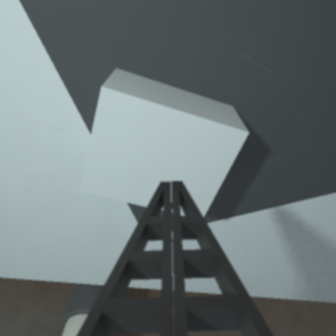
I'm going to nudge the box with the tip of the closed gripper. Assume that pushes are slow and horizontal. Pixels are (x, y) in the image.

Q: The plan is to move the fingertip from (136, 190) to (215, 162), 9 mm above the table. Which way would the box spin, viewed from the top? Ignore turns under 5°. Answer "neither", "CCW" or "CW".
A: CCW
